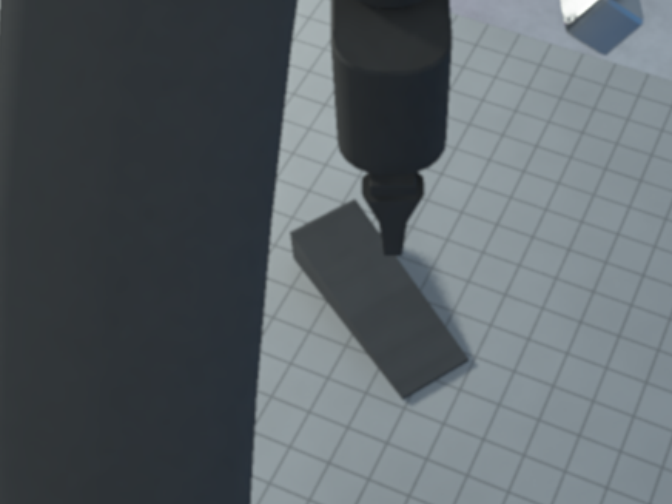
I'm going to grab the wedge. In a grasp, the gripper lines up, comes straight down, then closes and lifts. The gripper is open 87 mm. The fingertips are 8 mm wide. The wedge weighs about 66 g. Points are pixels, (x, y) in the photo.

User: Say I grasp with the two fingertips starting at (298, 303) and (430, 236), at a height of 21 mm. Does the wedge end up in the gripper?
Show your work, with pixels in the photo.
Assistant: Way in: clear.
Between the pads: nothing. They close 3 mm short of it.
Answer: No.
